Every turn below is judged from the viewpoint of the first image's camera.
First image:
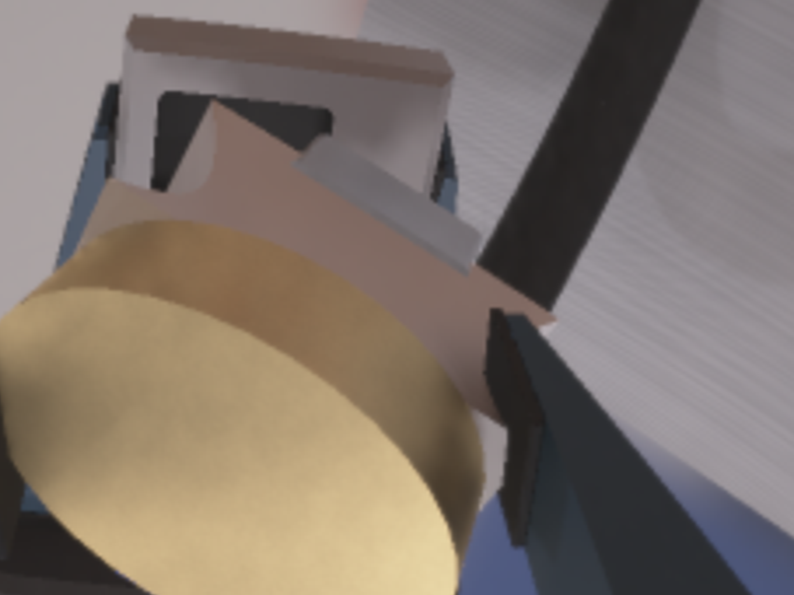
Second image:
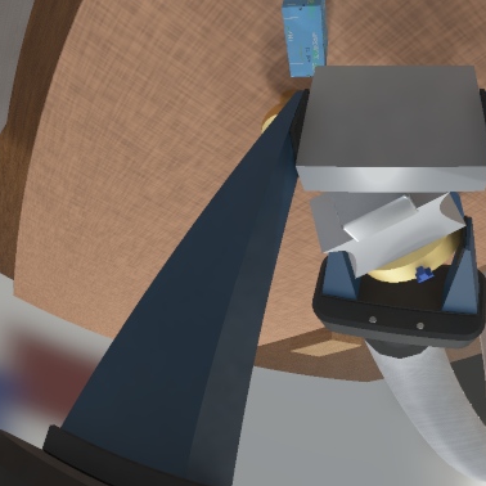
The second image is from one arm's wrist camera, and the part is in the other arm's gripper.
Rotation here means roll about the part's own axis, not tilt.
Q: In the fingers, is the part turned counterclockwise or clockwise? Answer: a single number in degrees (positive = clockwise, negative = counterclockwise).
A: 28
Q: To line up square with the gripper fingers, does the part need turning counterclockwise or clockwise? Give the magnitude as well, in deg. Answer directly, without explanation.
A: 28° counterclockwise
